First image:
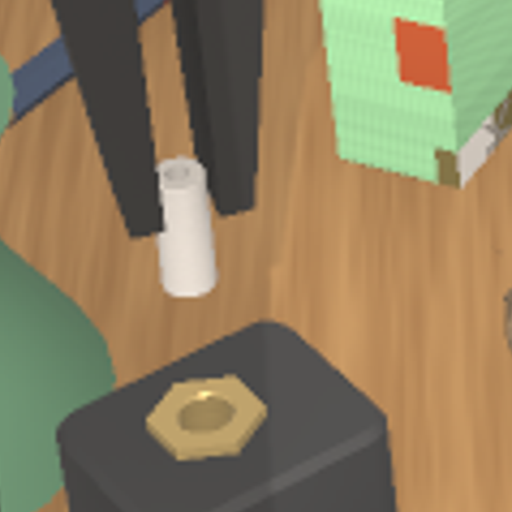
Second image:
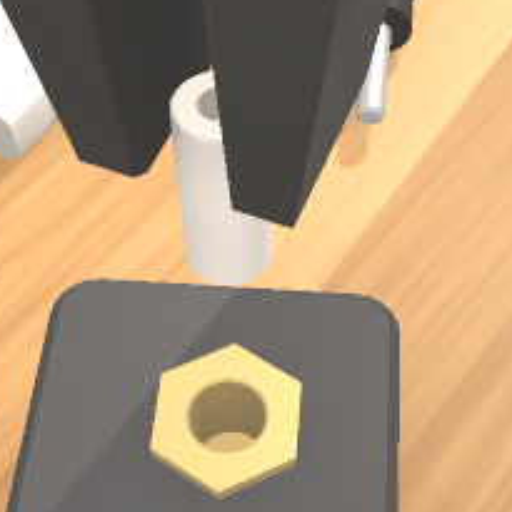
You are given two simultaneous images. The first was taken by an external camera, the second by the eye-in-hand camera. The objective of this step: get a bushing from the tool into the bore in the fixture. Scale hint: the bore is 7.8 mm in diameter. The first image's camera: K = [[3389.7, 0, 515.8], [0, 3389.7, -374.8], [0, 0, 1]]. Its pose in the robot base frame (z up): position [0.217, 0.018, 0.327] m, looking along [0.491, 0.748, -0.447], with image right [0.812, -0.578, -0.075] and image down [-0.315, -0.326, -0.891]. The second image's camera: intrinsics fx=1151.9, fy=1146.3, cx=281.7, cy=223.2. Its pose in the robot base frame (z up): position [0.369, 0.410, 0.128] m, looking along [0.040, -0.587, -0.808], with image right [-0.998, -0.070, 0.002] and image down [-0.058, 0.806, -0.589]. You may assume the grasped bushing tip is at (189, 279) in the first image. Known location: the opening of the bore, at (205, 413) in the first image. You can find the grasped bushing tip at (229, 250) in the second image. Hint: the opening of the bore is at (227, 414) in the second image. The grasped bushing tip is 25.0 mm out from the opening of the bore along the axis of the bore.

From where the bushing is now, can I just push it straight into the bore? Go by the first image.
No. Move the bushing 3 mm away from the viewer. Then slide it straight in.
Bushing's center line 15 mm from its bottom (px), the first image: (179, 190)
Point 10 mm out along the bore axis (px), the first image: (197, 355)
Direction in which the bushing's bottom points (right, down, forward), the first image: [0.05, 0.88, 0.47]
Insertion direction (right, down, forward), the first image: [0.08, 0.89, 0.45]
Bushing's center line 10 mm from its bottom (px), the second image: (224, 173)
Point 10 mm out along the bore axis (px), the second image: (223, 366)
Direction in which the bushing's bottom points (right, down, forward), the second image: [0.00, 0.62, 0.79]
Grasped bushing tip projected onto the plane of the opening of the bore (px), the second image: (238, 389)
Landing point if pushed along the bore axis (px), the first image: (211, 426)
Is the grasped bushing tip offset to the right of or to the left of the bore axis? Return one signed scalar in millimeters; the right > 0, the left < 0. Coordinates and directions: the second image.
1
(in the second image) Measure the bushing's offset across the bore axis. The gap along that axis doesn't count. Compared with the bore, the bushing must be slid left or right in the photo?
Left
